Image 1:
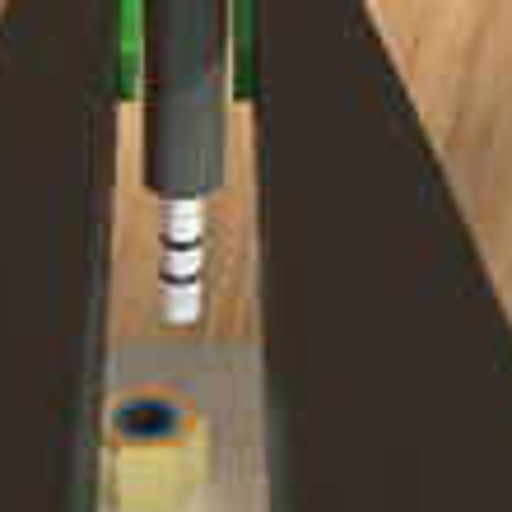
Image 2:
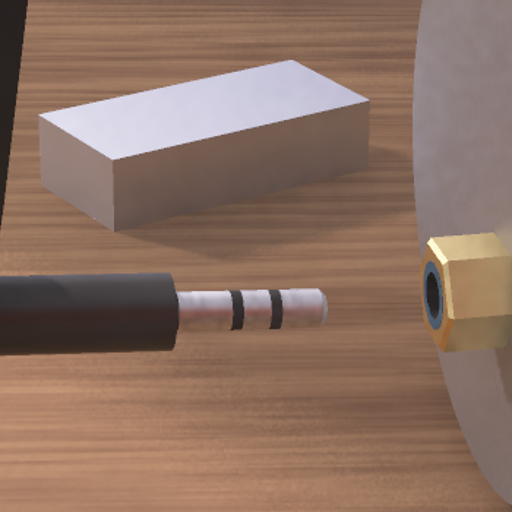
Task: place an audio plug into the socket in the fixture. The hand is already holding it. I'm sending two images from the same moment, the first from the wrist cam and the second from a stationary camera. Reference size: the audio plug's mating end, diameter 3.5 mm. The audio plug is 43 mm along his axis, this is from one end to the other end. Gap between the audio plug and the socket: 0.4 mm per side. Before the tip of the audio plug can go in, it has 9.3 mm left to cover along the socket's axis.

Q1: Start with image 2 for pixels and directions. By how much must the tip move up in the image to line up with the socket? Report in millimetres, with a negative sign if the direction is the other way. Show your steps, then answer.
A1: Tip at (324, 308), socket at (433, 295)
Gap along the axis ≈ 9.3 mm
Pushed straight in, it lands at (423, 299)
Its miss has a component of 2.9 px down in the image
Scale that way ≈ 11.14 px/mm
Offset = 2.9 / 11.14 = 0.3 mm
Answer: 0.3
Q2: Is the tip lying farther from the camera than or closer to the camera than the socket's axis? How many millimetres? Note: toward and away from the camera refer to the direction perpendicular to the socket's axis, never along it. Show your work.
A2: Image 2: tip at (324, 308), socket at (433, 295)
Image 1: tip at (179, 313), socket at (146, 418)
Let g be the gap along the axis, d the offset away from image 2's camera, and s the offset downward in image 2
s ≈ 0.3 mm
In image 2 it looks 9.9 mm out along the axis: 0.96 g + 0.27 d = 9.9
In image 1 it looks 2.9 mm across the axis (right is positive): 0.89 d - 0.45 s = 2.9
Solving: g = 9.4 mm, d = 3.4 mm
Answer: Farther, 3.4 mm
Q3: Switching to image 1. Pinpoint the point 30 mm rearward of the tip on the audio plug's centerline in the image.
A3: (185, 7)
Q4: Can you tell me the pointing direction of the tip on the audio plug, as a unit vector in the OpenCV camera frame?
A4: [-0.02, 0.92, 0.39]
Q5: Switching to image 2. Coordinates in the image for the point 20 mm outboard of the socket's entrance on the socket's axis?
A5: (213, 314)
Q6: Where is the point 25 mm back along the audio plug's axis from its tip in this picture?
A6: (44, 314)
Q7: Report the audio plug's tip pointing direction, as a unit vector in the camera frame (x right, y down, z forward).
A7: [0.95, -0.05, 0.29]
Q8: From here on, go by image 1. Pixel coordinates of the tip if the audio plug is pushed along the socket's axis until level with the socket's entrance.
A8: (180, 405)
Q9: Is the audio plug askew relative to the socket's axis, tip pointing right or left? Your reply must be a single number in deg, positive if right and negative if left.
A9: -1
